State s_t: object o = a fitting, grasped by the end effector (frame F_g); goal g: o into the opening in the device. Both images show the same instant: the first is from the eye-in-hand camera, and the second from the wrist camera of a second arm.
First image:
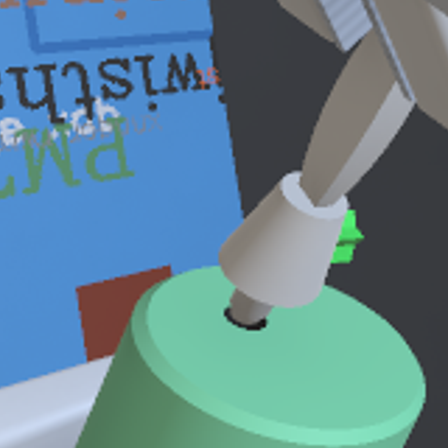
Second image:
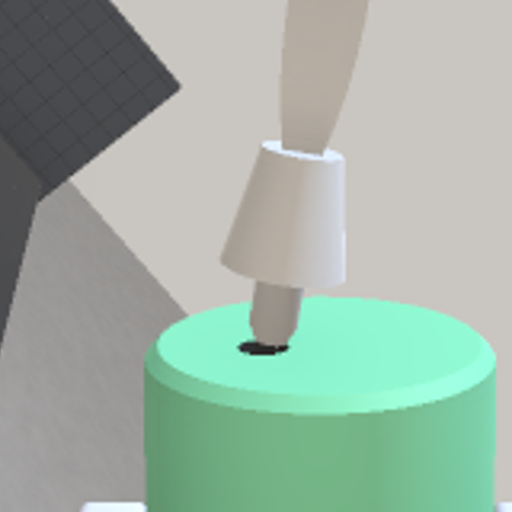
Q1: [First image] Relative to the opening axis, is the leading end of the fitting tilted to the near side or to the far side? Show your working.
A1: If it were straight, the fitting would be seen about 60° from end-on
It's seen about 52° from end-on
Its tail end leans 60 - 52 = 8° to the near side, so its leading end points to the far side
Answer: far side
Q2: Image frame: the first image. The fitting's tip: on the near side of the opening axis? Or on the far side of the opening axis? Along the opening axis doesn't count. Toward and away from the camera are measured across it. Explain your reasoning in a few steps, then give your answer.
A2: The first image: leading end at [244, 314], opening at [245, 317]
The second image: leading end at [270, 340], opening at [263, 347]
Let g be the gap along the axis, d the offset away from the first image's camera, and s the offset to the right in the first image
s ≈ -0.2 mm
In the first image it looks 0.2 mm out along the axis: 0.87 g + 0.5 d = 0.2
In the second image it looks 0.6 mm across the axis (right is positive): -0.69 d + 0.72 s = 0.6
Solving: g = 0.8 mm, d = -1.1 mm
Answer: near side
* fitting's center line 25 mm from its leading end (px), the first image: [354, 128]
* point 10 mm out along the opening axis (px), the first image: [282, 235]
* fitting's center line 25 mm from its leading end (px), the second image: [319, 47]
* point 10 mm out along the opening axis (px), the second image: [263, 229]
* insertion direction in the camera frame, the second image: [0.00, 1.00, 0.03]
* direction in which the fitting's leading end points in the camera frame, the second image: [-0.17, 0.98, 0.06]
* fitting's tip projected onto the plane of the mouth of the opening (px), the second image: [270, 350]
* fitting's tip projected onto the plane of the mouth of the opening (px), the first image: [241, 321]
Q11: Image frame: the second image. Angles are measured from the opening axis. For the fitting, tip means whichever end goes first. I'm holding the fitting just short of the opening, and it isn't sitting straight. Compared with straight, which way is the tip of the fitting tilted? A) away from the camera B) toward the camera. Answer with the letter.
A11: A
